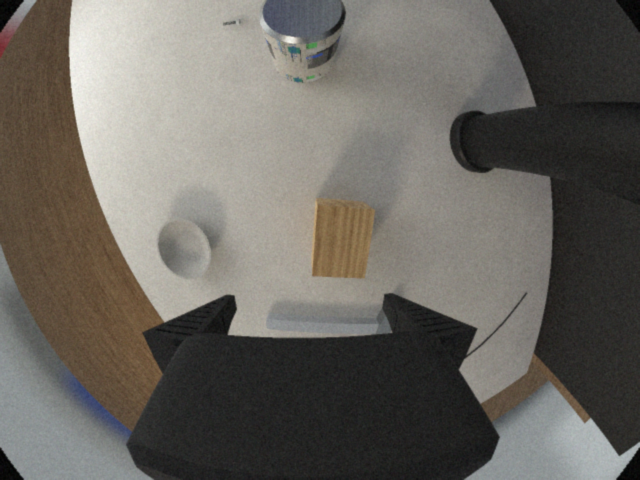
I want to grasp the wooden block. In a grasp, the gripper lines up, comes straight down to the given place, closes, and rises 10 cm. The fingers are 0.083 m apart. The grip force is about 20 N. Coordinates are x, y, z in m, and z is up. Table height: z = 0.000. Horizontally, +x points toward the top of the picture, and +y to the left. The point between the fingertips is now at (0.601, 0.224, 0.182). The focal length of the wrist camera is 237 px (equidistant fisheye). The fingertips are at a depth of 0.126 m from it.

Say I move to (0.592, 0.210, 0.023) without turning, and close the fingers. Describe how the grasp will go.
A finger hits the wooden block on the way in.
